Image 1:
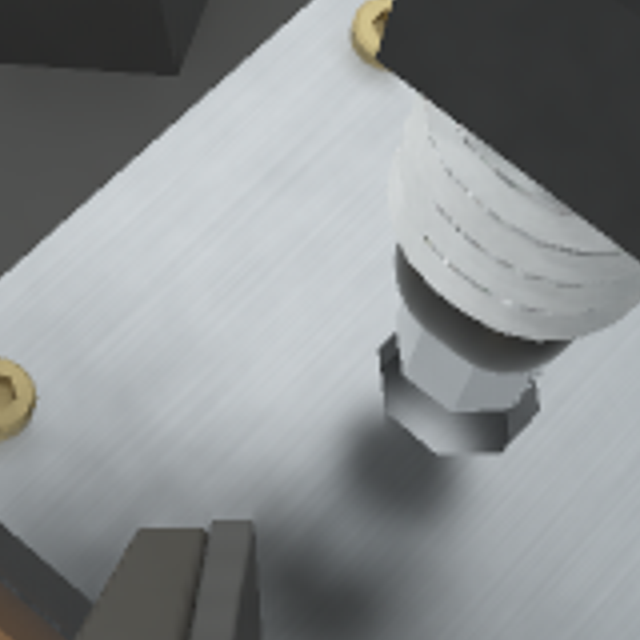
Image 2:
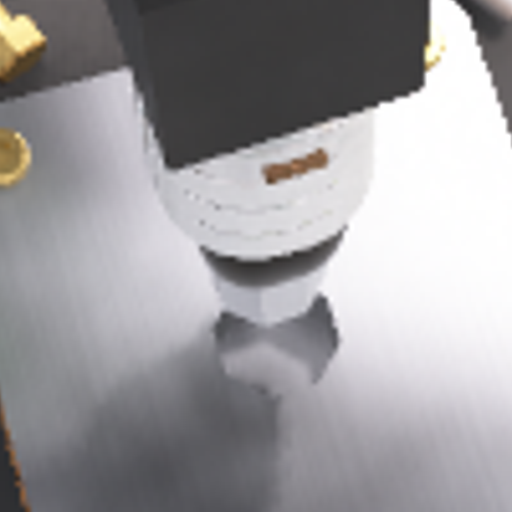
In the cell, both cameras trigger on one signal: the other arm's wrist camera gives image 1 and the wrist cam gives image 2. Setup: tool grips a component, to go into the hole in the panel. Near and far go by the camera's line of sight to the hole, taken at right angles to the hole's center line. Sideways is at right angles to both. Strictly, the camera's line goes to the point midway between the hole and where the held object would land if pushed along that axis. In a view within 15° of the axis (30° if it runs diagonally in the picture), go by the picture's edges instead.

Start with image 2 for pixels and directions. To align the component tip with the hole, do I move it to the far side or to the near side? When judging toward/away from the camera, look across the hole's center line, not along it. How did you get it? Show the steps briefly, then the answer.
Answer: Image 2: tip at (267, 274), hole at (276, 335)
Image 1: tip at (469, 344), hole at (459, 380)
Let g be the gap along the axis, d the offset away from image 2's camera, and s the offset to the right in image 2
s ≈ -0.7 mm
In image 2 it looks 5.1 mm out along the axis: 0.28 g + 0.96 d + 0.01 s = 5.1
In image 1 it looks 2.2 mm out along the axis: 0.49 g - 0.77 d + 0.4 s = 2.2
Solving: g = 9.2 mm, d = 2.6 mm
Answer: near side
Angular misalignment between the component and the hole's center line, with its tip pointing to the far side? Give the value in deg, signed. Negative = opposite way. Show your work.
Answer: Tip at (267, 274)
30 mm back along its center line: (254, 87)
If it were straight, that would be at (263, 129)
The difference has a component of 42.5 px to the far side
At about 14.0 px/mm, that's 42.5 / 14.0 = 3.0 mm
Its rear end leans asin(3.0 / 30) = 6° that way, so its tip points to the near side
Answer: -6
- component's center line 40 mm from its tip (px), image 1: (620, 29)
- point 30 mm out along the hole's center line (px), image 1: (593, 149)
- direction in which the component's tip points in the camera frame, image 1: [-0.21, 0.33, 0.92]
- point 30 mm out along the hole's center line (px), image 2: (275, 214)
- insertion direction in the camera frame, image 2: [-0.01, 0.24, 0.97]
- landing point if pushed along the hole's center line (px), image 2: (268, 307)
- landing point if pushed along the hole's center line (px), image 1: (434, 406)
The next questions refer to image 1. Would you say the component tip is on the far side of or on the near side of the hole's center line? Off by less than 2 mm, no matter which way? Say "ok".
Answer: near side
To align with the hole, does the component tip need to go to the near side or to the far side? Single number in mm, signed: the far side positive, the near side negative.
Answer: 2.6
